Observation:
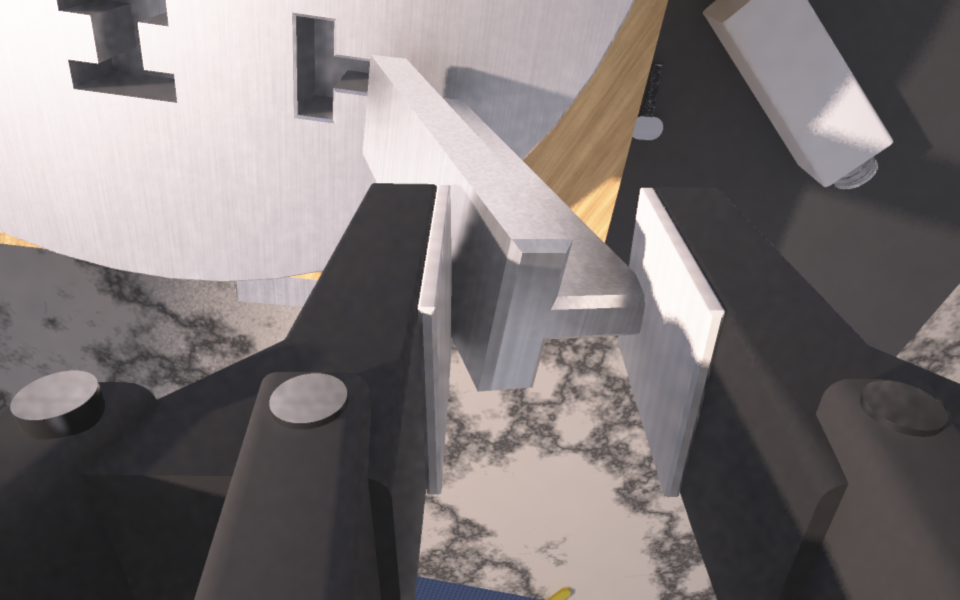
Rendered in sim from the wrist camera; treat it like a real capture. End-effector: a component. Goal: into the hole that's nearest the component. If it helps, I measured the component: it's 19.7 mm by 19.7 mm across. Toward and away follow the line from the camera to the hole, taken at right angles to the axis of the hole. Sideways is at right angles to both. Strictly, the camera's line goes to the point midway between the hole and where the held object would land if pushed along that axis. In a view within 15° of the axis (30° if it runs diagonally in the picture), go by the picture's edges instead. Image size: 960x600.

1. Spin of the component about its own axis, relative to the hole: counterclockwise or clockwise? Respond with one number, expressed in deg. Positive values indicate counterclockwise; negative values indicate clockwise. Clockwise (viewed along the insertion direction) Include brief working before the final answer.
Across its tip, its midline runs from [370, 104] to [453, 111]
Matched to the hole, that would run from [370, 106] to [453, 109]
So it's rolled about 2° clockwise
So: -2

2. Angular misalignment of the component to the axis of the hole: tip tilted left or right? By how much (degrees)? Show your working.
Tip at [413, 108]
50 mm back along its center line: [493, 212]
If it were straight, that would be at [380, 206]
The difference has a component of 101.1 px right
At about 6.95 px/mm, that's 101.1 / 6.95 = 14.5 mm
Its rear end leans asin(14.5 / 50) = 17° that way, so its tip points left
So: 17 degrees left
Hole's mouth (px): [344, 74]
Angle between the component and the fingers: 19 degrees
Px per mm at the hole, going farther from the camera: 4.6
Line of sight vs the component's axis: 22 degrees
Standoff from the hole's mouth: 8.5 mm
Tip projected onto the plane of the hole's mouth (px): [416, 97]
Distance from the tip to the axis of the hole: 15.9 mm
